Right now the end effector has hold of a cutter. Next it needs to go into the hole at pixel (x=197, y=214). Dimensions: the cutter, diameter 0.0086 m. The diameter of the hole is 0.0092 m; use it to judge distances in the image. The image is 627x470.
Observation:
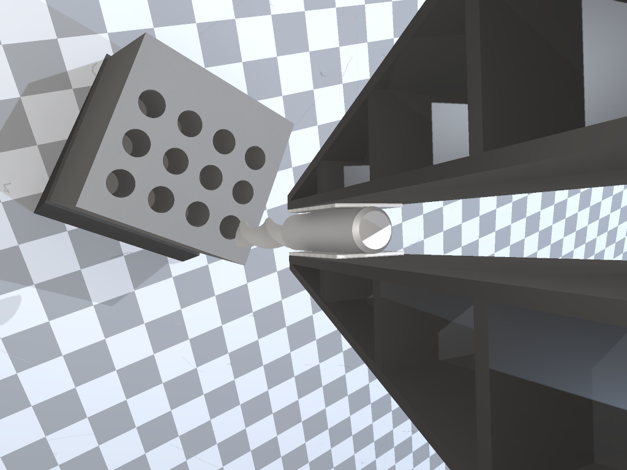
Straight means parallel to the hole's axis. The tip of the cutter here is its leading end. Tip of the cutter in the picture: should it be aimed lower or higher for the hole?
higher
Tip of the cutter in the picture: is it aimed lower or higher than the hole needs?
lower
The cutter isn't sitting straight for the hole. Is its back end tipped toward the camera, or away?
Toward
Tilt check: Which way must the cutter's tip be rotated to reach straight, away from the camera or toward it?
The tip must be rotated 12.0° toward the camera.
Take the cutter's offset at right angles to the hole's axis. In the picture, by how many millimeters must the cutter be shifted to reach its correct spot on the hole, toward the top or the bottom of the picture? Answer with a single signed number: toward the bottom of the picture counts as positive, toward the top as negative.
-4.2 mm
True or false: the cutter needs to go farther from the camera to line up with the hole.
False
